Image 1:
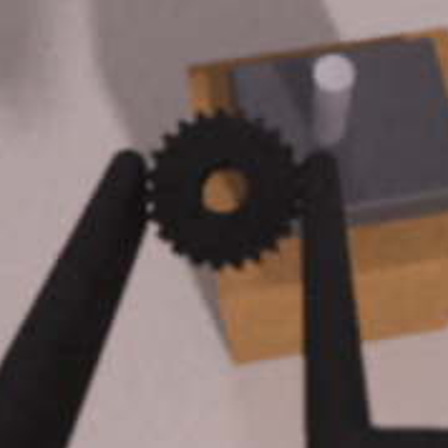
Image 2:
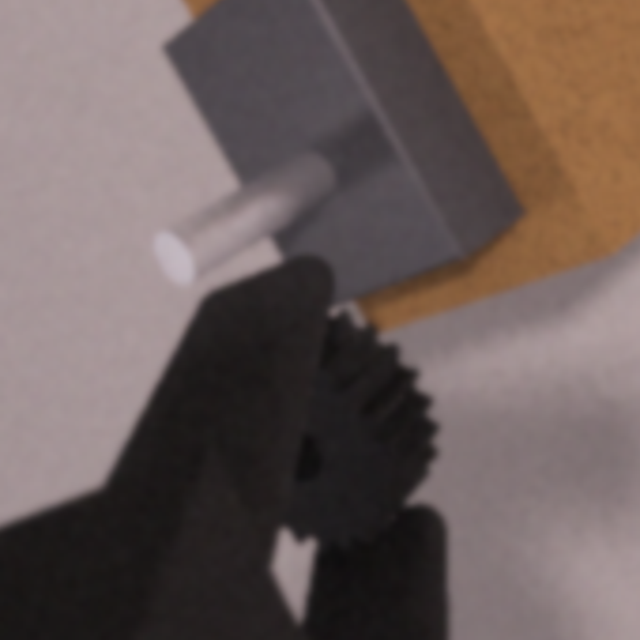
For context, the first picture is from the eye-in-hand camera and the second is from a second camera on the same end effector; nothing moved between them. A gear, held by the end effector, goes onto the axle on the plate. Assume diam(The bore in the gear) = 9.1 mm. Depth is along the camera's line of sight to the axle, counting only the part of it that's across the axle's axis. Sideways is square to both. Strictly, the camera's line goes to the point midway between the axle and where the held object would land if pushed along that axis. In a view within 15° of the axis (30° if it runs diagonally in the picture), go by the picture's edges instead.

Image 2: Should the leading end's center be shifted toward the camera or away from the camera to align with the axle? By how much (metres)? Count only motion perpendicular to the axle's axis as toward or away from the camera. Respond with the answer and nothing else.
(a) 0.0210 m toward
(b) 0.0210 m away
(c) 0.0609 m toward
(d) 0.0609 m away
b

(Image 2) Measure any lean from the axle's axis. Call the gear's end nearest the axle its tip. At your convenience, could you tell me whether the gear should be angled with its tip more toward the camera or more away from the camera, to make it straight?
Toward

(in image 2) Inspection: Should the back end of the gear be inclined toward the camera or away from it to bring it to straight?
The back end should be inclined 11° away from the camera.

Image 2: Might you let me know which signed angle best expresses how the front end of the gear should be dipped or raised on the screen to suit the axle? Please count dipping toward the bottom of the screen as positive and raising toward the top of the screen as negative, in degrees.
+5°

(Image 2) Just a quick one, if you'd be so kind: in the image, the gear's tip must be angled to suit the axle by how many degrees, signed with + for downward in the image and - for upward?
+5°
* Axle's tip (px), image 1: (333, 72)
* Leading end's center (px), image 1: (226, 194)
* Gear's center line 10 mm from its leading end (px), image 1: (223, 187)
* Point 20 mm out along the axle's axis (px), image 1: (340, 25)
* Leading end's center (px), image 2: (339, 402)
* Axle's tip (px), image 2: (173, 258)
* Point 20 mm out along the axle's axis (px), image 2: (61, 324)
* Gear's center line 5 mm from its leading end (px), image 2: (318, 423)
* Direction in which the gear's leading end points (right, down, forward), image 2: [0.50, -0.39, 0.77]
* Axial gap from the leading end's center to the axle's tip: 0.0032 m
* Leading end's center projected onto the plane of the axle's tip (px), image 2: (356, 390)
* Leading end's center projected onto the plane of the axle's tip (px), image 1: (227, 199)
